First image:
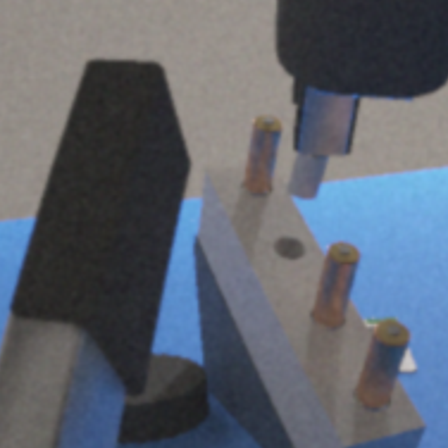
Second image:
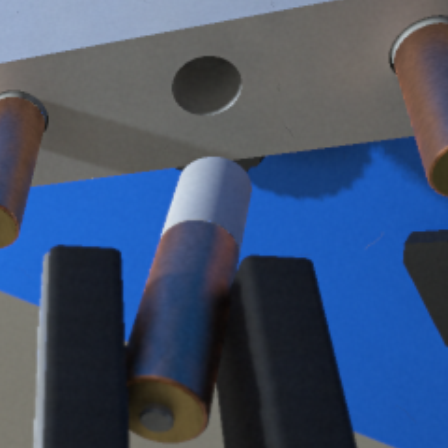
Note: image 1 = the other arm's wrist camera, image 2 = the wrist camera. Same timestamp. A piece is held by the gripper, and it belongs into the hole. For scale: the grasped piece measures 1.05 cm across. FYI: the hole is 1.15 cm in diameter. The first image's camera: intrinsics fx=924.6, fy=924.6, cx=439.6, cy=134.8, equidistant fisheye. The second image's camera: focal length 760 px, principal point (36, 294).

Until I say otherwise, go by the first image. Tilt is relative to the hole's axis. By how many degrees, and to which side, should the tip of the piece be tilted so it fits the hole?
4° to the right
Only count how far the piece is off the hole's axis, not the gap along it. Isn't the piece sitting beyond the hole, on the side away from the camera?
No
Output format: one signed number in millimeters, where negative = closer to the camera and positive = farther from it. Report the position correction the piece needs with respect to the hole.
1.2
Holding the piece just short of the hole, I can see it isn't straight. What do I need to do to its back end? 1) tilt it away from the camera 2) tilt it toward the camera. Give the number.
2
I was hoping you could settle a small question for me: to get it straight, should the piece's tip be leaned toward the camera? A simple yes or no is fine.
No
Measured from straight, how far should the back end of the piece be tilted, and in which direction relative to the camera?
10°, toward the camera
